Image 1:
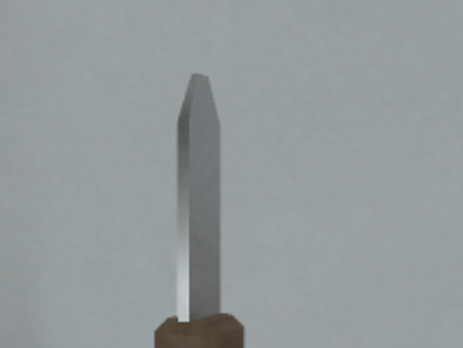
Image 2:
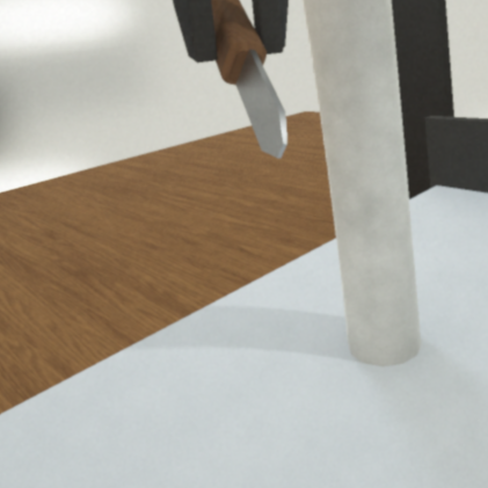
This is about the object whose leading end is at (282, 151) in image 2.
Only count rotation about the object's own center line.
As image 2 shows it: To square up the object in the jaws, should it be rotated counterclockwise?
yes
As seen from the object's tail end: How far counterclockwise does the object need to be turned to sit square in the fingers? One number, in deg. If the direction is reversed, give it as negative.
-19
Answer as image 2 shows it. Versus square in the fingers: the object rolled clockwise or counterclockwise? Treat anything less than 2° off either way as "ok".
clockwise
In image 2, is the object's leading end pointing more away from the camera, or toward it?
toward
